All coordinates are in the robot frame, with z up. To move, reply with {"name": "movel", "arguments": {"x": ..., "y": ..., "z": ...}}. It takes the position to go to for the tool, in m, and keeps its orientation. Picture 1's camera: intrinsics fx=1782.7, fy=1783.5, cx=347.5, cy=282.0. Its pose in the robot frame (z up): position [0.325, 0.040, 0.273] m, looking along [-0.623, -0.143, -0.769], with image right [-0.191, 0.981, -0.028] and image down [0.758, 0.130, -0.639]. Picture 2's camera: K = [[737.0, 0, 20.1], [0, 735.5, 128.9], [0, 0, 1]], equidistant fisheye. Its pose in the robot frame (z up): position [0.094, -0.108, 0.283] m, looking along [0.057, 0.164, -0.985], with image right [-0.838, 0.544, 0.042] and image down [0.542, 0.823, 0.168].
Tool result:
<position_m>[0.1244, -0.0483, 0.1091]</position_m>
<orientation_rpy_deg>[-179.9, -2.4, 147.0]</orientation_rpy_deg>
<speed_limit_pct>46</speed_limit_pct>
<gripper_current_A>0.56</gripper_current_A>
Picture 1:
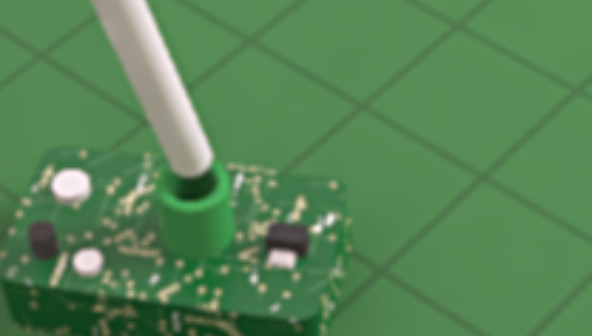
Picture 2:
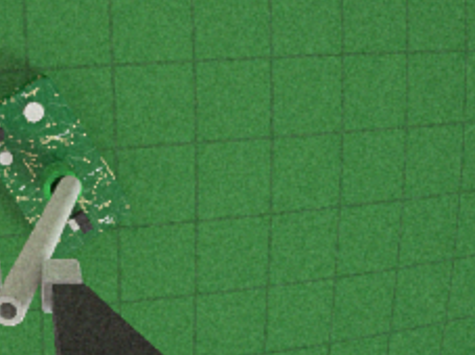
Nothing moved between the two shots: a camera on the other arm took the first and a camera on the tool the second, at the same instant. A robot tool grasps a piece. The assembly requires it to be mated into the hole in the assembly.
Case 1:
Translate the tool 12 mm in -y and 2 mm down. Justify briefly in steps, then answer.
Now at [0.1244, -0.0483, 0.1091]
Move by [0.0000, -0.0120, -0.0020]
x: 0.1244 + 0.0000 = 0.1244
y: -0.0483 - 0.0120 = -0.0603
z: 0.1091 - 0.0020 = 0.1071
=> {"name": "movel", "arguments": {"x": 0.1244, "y": -0.0603, "z": 0.1071}}
